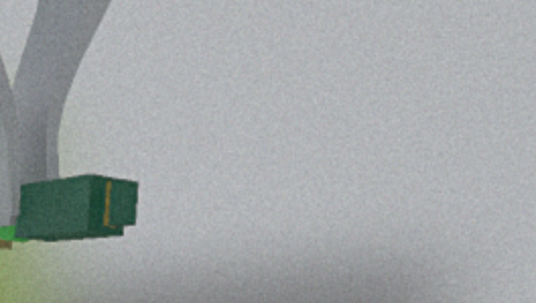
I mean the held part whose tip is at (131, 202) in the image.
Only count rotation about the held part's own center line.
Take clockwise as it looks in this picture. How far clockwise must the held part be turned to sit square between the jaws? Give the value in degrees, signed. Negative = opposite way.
-8.5
